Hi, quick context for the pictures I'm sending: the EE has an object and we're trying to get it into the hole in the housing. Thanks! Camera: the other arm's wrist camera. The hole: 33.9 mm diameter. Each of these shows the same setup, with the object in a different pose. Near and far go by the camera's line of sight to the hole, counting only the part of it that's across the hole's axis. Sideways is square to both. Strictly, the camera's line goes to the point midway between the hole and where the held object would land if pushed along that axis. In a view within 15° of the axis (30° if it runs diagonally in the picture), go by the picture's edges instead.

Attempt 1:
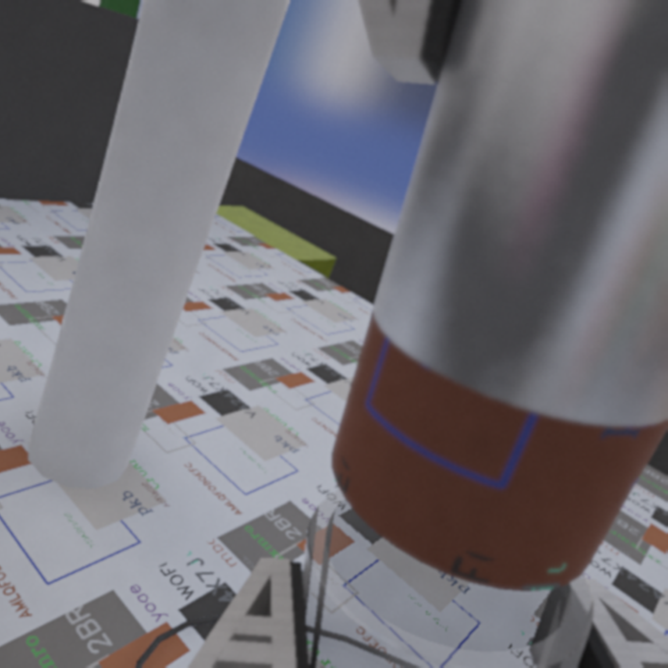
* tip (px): (454, 490)

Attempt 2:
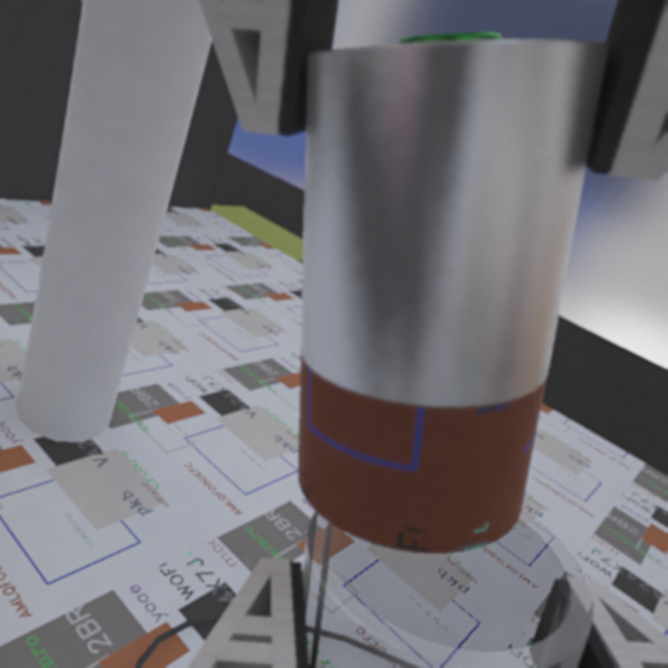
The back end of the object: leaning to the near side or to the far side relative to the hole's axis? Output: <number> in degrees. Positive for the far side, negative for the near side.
0
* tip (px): (404, 482)

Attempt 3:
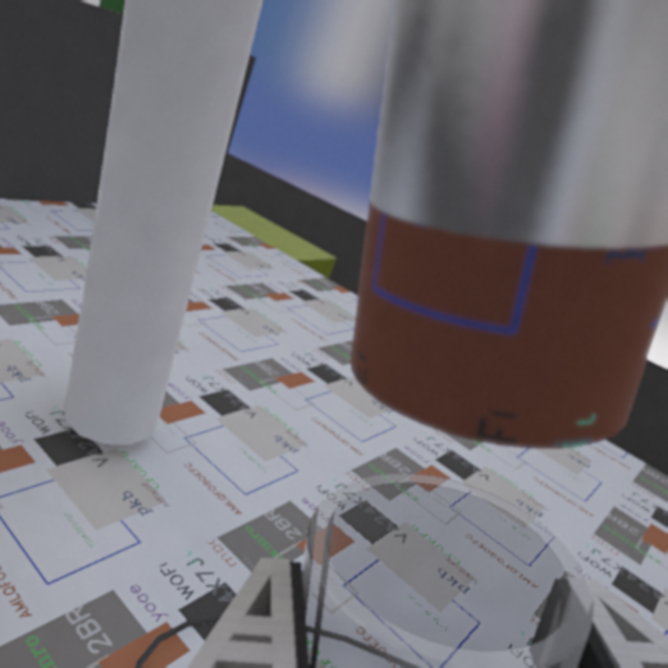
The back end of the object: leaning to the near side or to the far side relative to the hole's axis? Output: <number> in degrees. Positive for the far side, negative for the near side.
0
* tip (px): (479, 379)

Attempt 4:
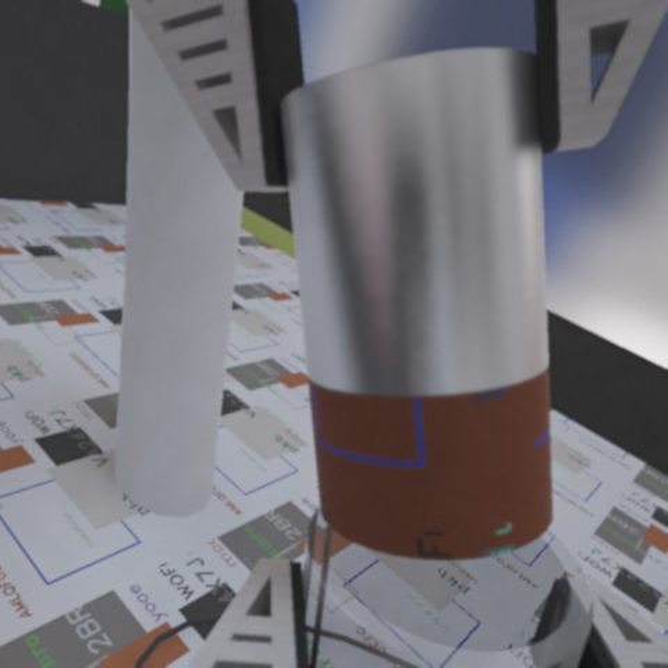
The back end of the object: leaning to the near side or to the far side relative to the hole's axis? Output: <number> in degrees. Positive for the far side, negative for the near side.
9
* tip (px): (430, 505)

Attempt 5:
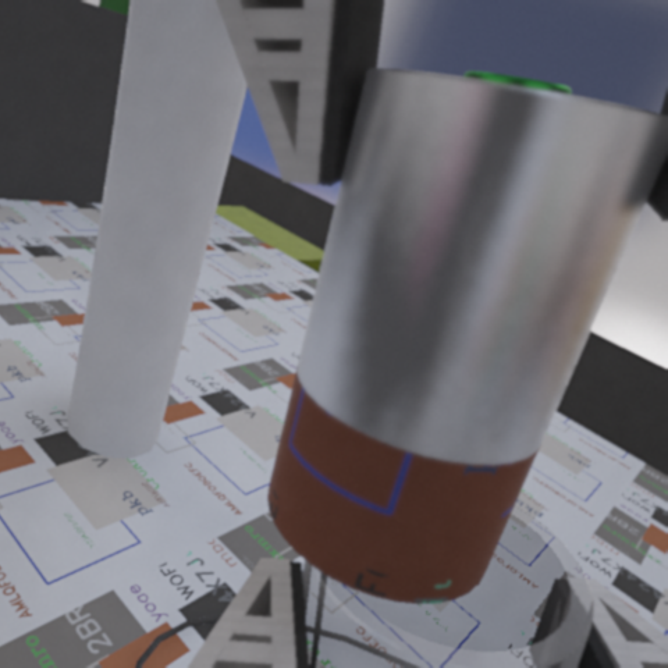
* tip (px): (373, 518)

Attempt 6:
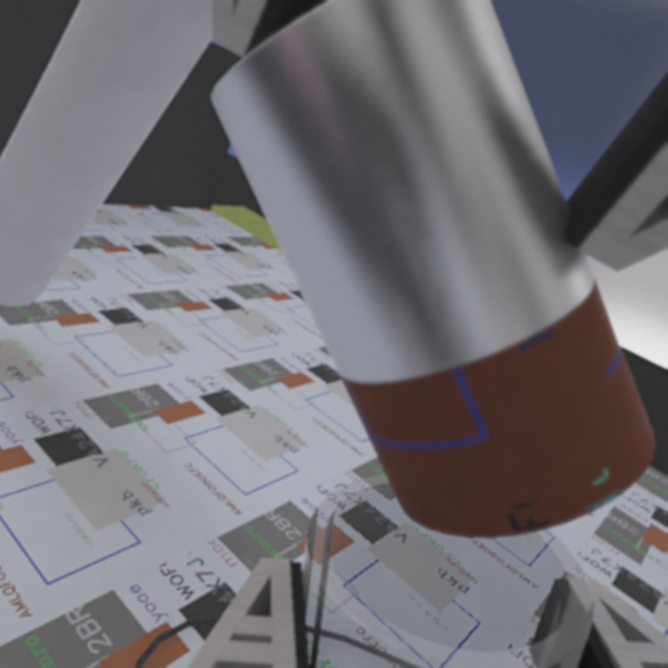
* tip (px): (514, 462)

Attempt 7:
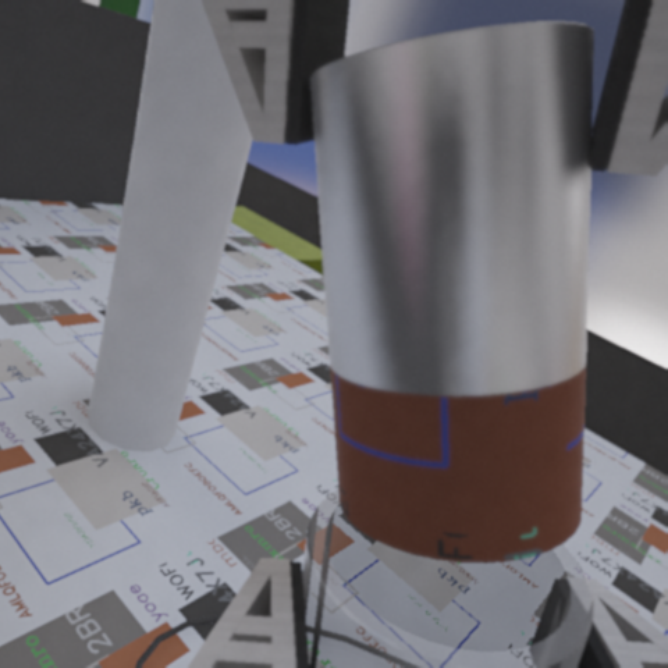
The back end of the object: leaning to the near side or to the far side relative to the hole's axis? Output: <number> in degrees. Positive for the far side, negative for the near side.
6
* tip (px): (452, 499)

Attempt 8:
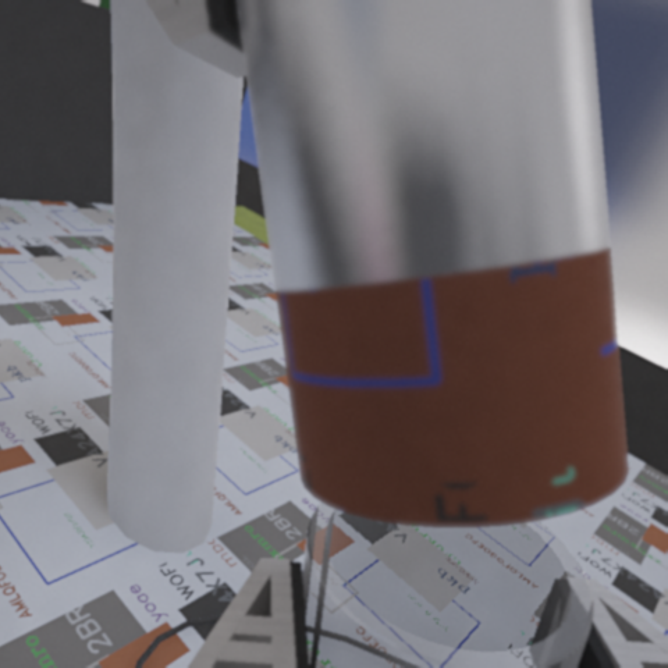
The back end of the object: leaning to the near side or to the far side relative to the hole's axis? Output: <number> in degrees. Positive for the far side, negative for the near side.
12
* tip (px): (450, 466)
